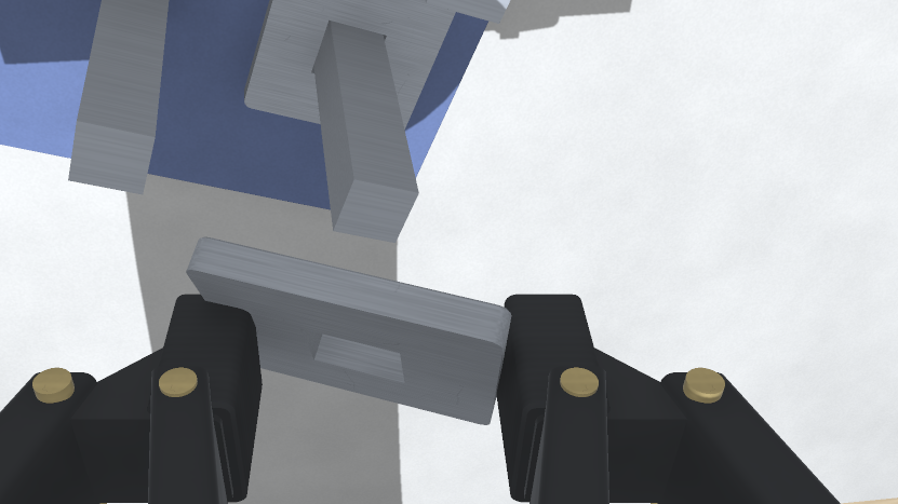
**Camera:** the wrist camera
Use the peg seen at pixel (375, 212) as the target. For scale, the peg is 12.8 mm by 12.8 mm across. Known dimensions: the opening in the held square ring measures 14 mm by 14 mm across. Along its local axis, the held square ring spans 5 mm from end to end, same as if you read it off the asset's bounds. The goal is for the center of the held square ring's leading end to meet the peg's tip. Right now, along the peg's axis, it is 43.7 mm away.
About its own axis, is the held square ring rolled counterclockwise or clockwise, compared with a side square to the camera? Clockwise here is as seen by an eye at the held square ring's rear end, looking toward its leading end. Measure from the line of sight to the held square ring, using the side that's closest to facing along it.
Counterclockwise
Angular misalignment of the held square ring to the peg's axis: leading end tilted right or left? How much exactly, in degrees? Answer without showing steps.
Right, 24°
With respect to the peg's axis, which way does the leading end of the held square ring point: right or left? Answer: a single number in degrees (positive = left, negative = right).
-24
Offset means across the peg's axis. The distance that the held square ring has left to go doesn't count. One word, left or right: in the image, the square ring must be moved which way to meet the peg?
right
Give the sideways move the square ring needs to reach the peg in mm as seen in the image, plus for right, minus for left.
+4.7 mm
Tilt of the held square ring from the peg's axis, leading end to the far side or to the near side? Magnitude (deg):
Near side, 23°
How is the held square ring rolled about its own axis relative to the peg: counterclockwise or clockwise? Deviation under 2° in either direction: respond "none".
Counterclockwise
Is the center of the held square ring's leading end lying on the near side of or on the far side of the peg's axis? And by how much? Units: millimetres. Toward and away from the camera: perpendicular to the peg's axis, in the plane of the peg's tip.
Near side, 16.7 mm
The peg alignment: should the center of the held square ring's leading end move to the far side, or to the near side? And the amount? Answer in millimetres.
Far side, 16.7 mm
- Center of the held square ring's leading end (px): (363, 325)
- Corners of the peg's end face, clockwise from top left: (354, 179), (419, 193), (395, 243), (333, 231)
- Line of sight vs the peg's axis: 40°
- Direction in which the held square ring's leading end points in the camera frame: [0.27, -0.90, 0.33]
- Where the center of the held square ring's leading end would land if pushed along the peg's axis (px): (339, 144)
